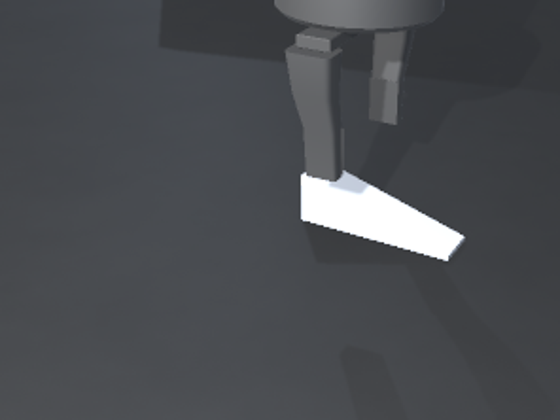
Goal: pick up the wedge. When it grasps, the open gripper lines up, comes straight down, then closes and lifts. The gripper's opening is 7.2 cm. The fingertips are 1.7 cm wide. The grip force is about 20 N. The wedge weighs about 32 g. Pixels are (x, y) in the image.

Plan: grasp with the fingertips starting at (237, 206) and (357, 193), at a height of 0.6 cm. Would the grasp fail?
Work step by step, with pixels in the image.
Way in: clear.
The fingers overlap it by 2.3 cm from their tips.
They only catch its edge, so the first finger pushes it aside.
Answer: Yes
